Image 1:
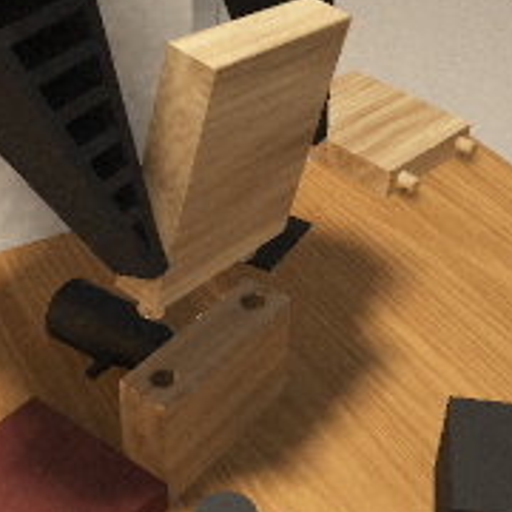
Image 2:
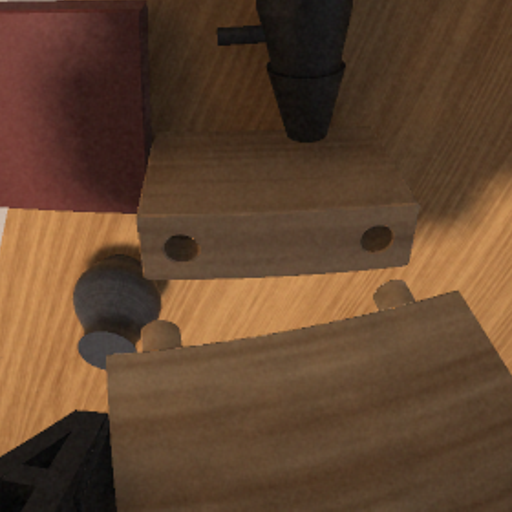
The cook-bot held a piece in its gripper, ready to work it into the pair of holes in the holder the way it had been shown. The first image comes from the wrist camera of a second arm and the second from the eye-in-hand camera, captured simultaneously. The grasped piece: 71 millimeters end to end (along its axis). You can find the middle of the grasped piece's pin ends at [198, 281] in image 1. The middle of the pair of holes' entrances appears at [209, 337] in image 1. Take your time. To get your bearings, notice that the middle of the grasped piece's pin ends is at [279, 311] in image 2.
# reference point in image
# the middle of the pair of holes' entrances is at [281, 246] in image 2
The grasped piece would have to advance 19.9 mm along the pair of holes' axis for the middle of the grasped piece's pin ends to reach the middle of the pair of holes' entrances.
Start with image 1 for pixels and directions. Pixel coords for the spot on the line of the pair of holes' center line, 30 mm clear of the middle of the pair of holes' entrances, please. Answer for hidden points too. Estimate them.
[210, 248]
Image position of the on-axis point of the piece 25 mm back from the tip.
[220, 201]
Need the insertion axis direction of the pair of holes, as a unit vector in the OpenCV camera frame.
[-0.05, 0.80, 0.59]
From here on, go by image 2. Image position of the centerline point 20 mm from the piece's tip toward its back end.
[314, 417]
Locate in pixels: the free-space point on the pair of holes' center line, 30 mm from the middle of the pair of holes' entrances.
[303, 363]
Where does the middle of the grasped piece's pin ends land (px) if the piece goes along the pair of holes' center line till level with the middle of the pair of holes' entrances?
[267, 240]
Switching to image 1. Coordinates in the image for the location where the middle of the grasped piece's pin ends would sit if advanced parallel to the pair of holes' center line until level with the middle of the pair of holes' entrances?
[198, 340]
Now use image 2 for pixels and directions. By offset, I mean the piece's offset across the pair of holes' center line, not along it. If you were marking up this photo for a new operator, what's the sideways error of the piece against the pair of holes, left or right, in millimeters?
Left, 2 mm
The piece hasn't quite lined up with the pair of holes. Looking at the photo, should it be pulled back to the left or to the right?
It should be pulled back to the right.
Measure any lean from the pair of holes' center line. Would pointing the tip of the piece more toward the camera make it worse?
Yes
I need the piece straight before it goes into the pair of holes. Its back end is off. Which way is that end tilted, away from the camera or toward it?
Away from the camera.
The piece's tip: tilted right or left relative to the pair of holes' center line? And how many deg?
left, 7°
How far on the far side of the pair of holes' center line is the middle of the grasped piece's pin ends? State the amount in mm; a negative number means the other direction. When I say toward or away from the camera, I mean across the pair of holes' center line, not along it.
-2
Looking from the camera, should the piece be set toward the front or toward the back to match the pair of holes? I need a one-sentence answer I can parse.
It should be set toward the back.
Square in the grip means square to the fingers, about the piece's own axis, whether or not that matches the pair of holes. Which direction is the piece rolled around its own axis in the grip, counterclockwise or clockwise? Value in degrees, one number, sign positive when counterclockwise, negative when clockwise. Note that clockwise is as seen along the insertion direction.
-1
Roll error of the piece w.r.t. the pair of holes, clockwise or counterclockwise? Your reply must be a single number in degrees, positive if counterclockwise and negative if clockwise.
1
